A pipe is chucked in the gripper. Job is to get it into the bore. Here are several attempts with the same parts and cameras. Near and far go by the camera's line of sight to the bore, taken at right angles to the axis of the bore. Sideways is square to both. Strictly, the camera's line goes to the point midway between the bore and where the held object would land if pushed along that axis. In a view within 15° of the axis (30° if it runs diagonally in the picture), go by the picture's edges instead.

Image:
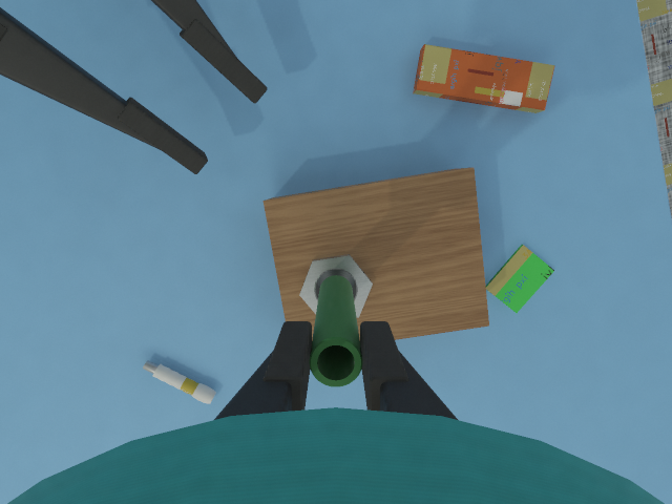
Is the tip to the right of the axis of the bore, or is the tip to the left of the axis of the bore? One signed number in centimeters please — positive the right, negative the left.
0.00
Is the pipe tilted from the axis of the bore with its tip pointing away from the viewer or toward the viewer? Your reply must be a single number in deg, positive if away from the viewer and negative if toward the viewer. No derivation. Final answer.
0
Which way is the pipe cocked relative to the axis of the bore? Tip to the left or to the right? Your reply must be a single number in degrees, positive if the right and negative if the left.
0
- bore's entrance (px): (336, 289)
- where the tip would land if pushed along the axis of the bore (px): (336, 289)

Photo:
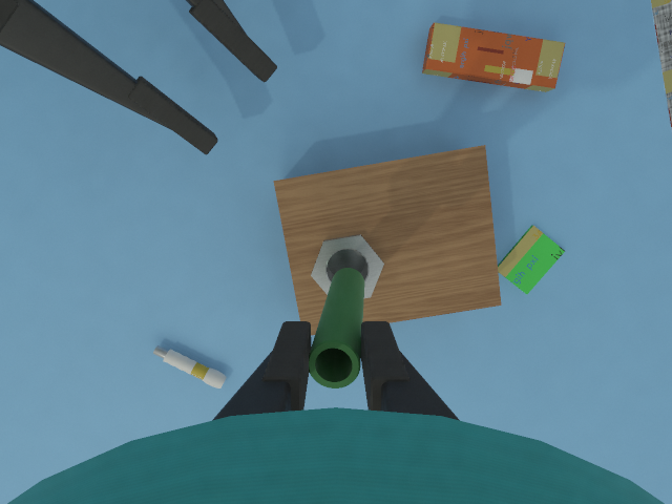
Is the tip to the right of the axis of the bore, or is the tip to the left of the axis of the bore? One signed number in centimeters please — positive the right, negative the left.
0.03
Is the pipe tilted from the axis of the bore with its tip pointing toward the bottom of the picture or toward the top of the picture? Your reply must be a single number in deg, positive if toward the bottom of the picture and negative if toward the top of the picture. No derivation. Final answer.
-3
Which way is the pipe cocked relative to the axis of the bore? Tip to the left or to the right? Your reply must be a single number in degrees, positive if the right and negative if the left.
5
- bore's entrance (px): (347, 269)
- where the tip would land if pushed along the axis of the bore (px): (347, 281)

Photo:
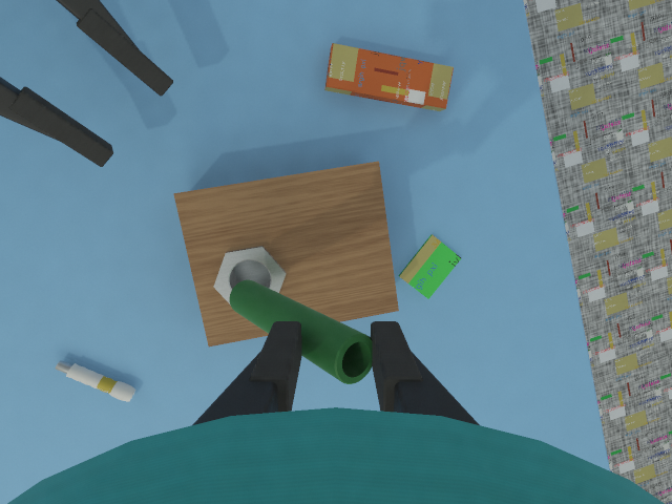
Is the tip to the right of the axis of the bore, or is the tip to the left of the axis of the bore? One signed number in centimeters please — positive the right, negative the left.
0.08
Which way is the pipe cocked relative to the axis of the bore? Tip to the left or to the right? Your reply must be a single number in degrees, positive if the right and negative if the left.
-28
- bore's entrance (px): (250, 280)
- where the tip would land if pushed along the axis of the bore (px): (250, 285)

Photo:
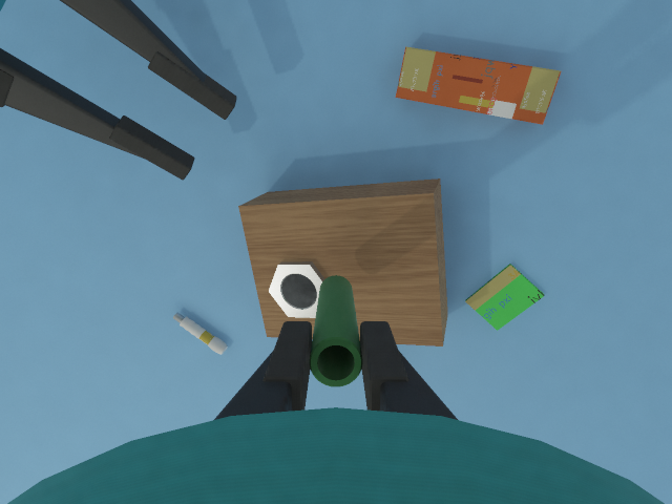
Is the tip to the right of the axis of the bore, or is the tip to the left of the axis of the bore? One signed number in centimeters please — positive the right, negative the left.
1.45
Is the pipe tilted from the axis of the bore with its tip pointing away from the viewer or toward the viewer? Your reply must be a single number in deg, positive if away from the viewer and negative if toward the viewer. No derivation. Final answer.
20
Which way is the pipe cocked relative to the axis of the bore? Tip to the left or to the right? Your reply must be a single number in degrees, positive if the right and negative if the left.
-8
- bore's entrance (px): (298, 291)
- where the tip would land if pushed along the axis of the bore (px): (344, 279)

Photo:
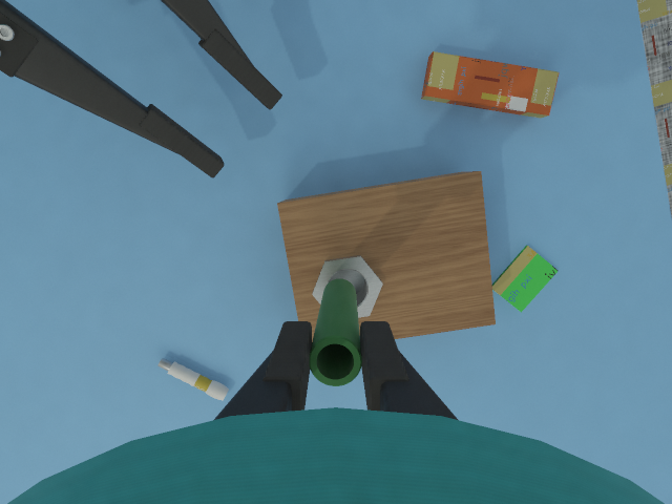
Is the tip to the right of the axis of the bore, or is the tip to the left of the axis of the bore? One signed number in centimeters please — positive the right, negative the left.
-0.39
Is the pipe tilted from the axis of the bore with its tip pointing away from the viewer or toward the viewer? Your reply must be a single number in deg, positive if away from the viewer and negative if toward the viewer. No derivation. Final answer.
2
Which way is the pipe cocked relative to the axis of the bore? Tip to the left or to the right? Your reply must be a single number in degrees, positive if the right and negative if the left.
1
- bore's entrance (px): (347, 289)
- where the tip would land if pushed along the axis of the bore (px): (339, 289)

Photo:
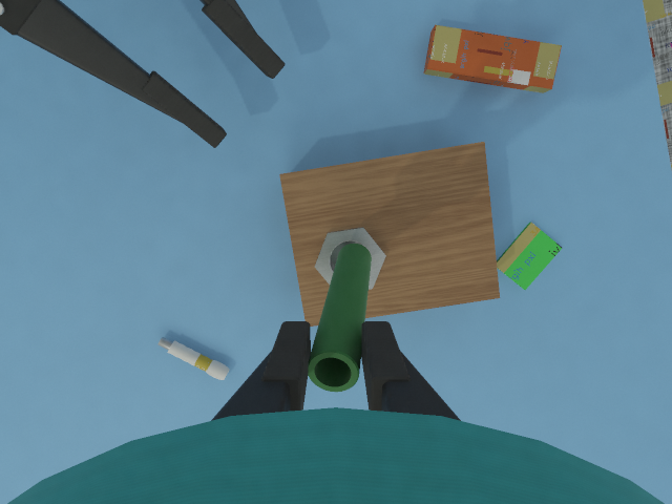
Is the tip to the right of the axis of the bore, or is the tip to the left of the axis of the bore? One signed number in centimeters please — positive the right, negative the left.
0.16
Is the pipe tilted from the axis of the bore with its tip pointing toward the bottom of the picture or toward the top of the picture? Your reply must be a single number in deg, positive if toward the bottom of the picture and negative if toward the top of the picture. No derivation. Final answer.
-15
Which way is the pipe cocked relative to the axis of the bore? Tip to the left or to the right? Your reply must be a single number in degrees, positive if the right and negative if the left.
7
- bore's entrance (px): (350, 261)
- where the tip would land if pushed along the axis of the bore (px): (353, 254)

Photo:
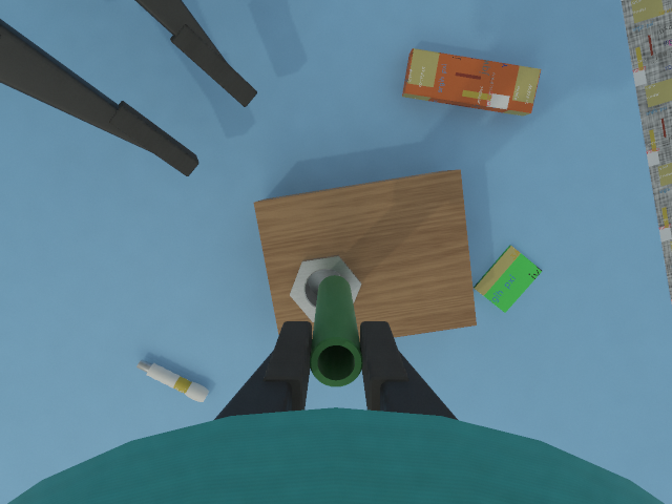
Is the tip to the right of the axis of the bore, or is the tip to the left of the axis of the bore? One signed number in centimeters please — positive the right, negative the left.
0.44
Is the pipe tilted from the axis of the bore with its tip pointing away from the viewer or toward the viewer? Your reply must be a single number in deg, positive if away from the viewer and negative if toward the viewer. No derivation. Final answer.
0
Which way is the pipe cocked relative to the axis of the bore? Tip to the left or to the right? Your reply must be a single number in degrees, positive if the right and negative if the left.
-1
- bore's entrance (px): (325, 289)
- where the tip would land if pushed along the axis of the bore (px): (334, 287)

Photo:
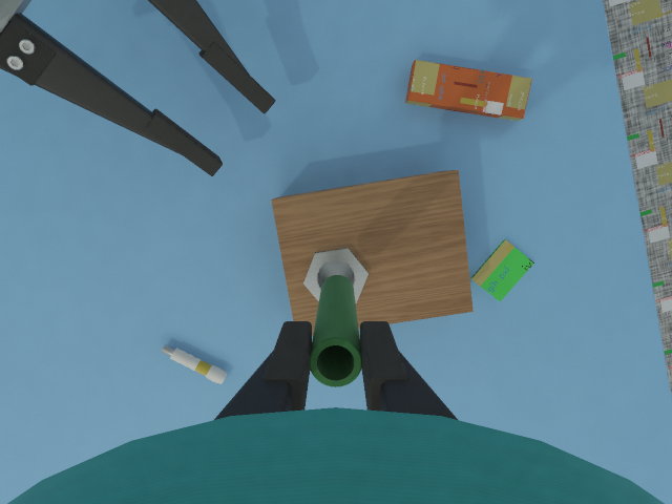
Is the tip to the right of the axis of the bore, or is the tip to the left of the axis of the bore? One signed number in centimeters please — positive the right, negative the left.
0.09
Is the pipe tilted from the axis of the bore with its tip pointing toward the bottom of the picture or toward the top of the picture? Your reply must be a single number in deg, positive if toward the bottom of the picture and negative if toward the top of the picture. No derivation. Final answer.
0
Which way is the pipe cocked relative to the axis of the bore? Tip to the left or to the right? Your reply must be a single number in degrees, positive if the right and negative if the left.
0
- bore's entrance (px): (335, 278)
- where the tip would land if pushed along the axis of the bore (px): (337, 277)
